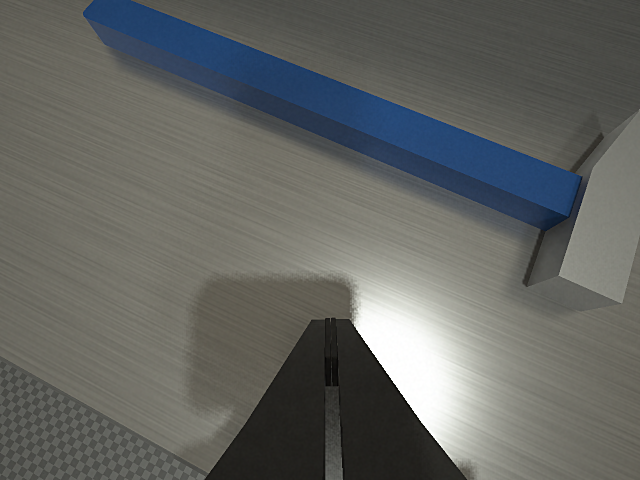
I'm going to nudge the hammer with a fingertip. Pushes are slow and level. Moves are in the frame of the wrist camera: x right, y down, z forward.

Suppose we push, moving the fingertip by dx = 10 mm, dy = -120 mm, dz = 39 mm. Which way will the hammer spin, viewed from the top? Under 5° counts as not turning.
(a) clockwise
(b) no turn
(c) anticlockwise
a

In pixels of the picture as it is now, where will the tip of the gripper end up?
(349, 49)

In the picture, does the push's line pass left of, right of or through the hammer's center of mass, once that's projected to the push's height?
Left of it
